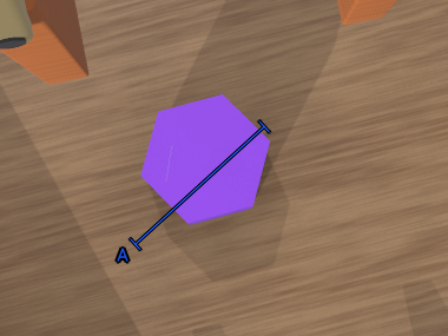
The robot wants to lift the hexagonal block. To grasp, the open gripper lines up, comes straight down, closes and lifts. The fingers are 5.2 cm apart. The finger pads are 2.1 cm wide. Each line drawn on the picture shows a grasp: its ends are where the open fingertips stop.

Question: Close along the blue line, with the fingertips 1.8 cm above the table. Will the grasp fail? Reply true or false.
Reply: false
